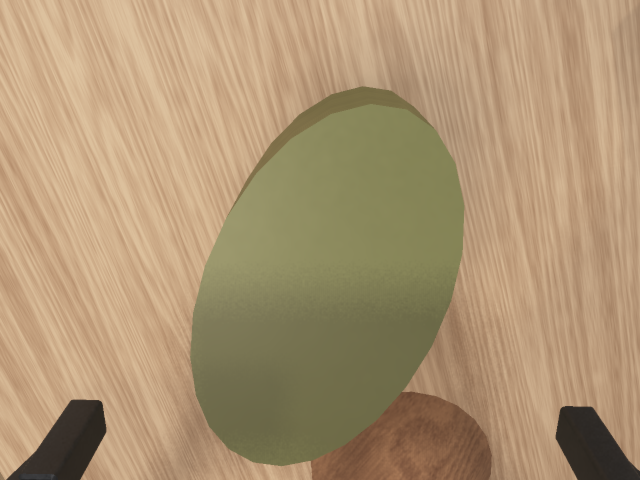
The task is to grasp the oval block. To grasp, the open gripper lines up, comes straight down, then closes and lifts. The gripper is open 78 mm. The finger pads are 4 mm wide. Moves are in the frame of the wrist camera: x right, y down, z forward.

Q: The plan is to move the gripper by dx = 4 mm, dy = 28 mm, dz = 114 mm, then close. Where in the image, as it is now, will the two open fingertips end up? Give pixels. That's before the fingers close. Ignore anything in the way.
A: (230, 398) and (442, 400)

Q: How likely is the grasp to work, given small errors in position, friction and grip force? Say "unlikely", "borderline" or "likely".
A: unlikely
